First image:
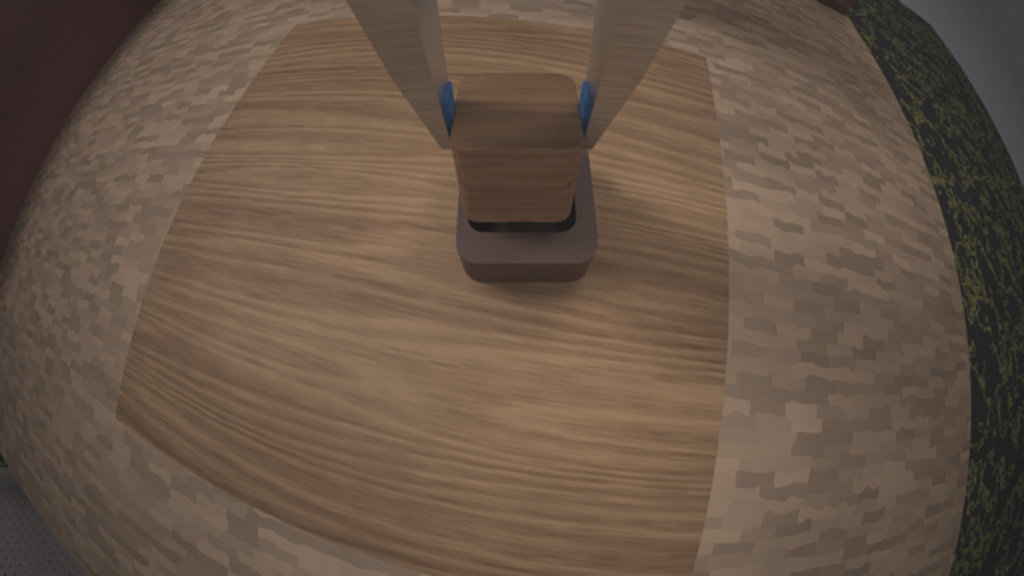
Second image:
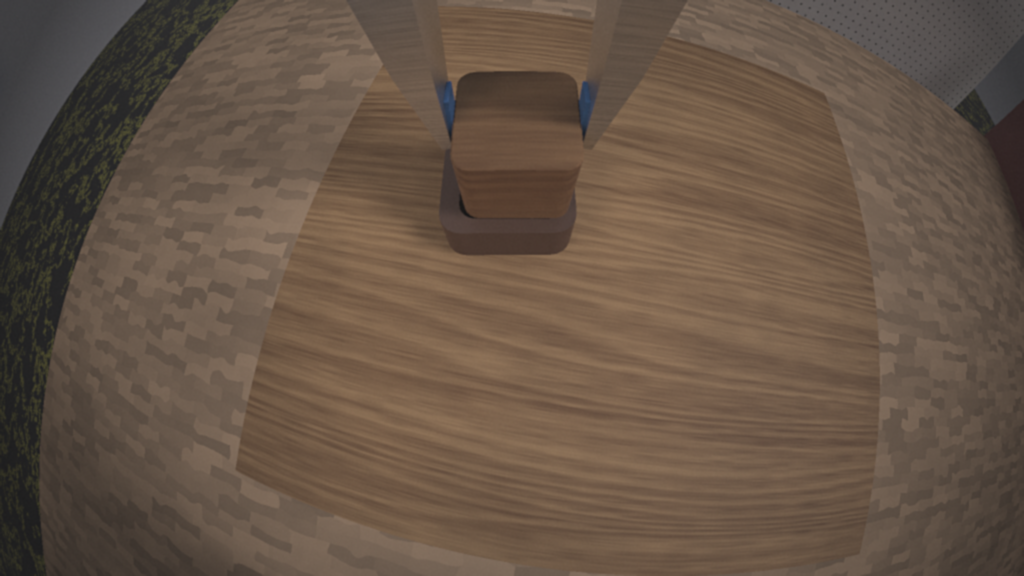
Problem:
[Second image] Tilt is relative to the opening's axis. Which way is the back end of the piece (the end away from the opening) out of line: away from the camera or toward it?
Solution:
Toward it

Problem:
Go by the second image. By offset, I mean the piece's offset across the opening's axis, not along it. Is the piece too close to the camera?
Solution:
Yes.

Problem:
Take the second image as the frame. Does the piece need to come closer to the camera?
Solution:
No.

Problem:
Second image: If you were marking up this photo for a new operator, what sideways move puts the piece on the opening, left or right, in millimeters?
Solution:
Left, 2.4 mm
